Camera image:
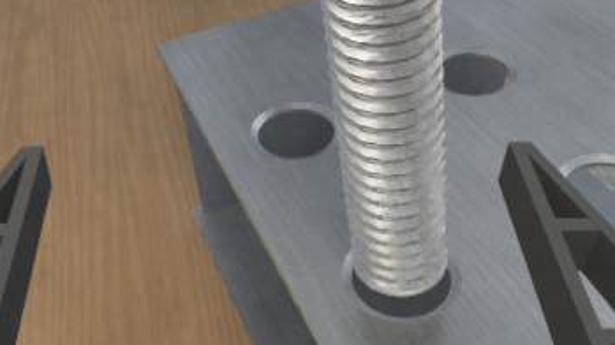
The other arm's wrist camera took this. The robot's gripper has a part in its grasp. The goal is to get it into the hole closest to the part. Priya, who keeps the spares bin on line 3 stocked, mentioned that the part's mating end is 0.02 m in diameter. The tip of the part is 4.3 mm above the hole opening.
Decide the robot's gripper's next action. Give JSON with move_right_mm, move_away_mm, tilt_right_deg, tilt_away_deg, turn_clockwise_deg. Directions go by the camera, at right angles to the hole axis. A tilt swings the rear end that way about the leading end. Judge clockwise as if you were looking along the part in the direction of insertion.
{"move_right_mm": 0.2, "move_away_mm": 0.1, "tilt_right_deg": 2, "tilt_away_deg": 1, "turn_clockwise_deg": 0}
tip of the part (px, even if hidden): [399, 260]
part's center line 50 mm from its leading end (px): [385, 68]
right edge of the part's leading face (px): [443, 261]
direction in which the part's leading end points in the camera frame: [0.16, 0.83, 0.54]
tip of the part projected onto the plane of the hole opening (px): [399, 274]
